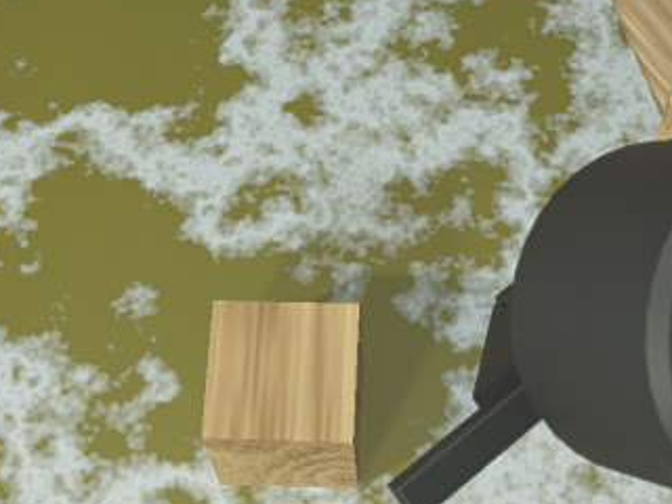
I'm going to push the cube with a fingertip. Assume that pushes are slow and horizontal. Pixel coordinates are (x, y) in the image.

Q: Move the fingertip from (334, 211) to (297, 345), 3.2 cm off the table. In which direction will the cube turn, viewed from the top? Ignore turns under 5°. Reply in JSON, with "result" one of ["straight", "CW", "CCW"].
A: {"result": "straight"}
